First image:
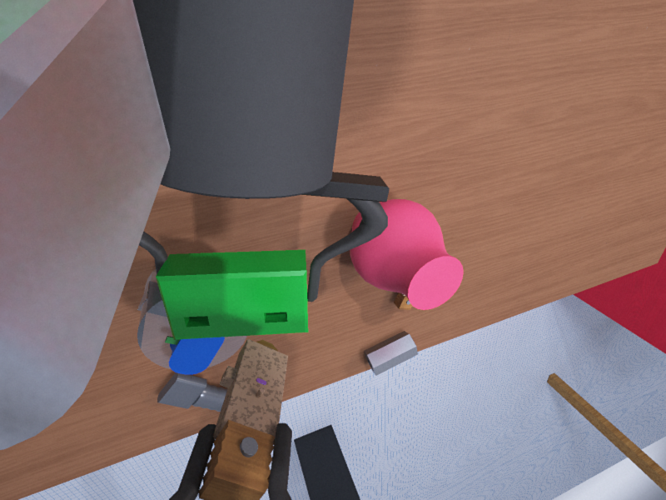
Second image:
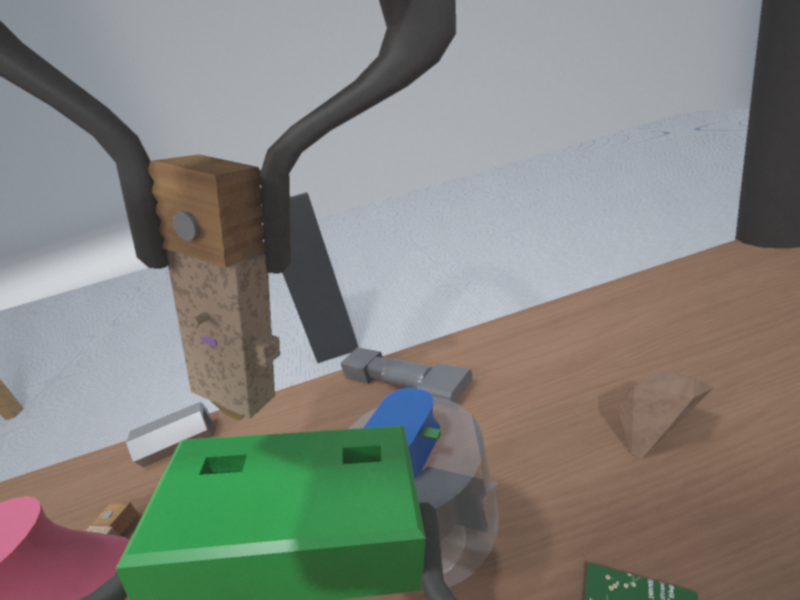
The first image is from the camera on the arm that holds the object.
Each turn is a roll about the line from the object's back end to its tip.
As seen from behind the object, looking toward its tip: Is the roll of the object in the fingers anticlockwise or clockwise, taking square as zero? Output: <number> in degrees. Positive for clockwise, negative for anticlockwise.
30
